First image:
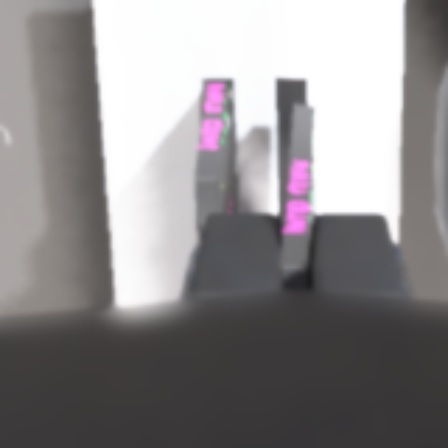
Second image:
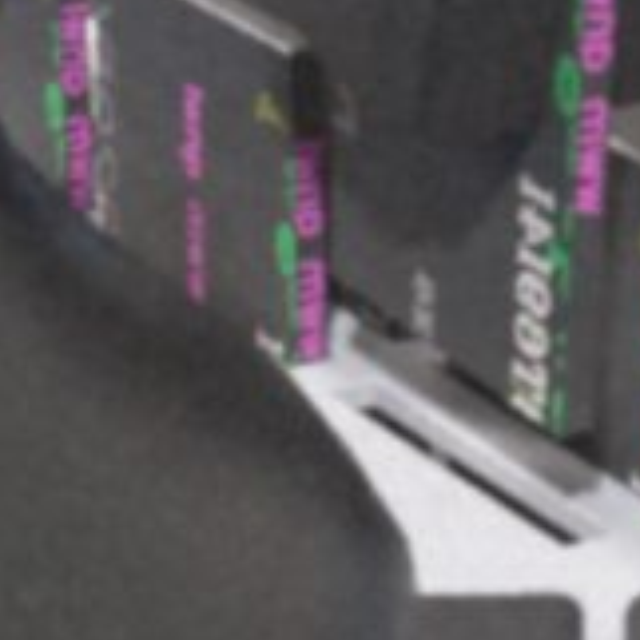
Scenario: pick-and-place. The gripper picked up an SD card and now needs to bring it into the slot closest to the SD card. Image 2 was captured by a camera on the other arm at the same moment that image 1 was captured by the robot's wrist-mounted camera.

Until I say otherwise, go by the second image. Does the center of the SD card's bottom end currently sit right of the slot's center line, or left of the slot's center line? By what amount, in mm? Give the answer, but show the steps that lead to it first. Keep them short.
Leading end at (456, 351), slot at (466, 458)
Gap along the axis ≈ 7.3 mm
Pushed straight in, it lands at (456, 471)
Its miss has a component of 9.6 px left
Scale that way ≈ 17.82 px/mm
Offset = 9.6 / 17.82 = 0.5 mm
Answer: 0.5 mm left
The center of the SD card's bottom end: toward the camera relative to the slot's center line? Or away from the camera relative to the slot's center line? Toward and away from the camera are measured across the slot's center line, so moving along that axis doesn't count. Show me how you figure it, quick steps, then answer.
The second image: leading end at (456, 351), slot at (466, 458)
The first image: leading end at (305, 216), slot at (292, 191)
Let g be the gap along the axis, d the offset away from the second image's camera, and s the offset to the right in the second image
s ≈ -0.5 mm
In the second image it looks 5.9 mm out along the axis: 0.91 g + 0.41 d = 5.9
In the first image it looks 2.5 mm out along the axis: 0.48 g + 0.76 d - 0.44 s = 2.5
Solving: g = 7.2 mm, d = -1.5 mm
Answer: toward
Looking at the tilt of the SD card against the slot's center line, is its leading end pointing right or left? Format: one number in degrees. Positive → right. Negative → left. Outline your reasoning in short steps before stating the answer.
Leading end at (456, 351)
10 mm back along its center line: (463, 182)
If it were straight, that would be at (456, 180)
The difference has a component of 7.3 px right
At about 18.49 px/mm, that's 7.3 / 18.49 = 0.4 mm
Its rear end leans asin(0.4 / 10) = 2° that way, so its leading end points left
Answer: -2
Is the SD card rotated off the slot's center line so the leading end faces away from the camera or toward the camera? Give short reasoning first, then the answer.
If it were straight, the SD card would be seen about 67° from end-on
It's seen about 66° from end-on
Its rear end leans 67 - 66 = 1° toward the camera, so its leading end points away from the camera
Answer: away
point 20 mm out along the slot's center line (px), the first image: (289, 296)
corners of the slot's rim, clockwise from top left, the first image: (273, 78), (307, 78), (309, 296), (278, 296)
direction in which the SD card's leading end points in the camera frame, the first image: [0.03, -0.48, 0.88]
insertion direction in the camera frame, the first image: [0.01, -0.51, 0.86]
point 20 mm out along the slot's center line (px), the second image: (466, 121)
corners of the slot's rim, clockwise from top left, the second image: (326, 390), (375, 378), (615, 532), (565, 546)
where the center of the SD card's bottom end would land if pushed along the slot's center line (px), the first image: (305, 180)
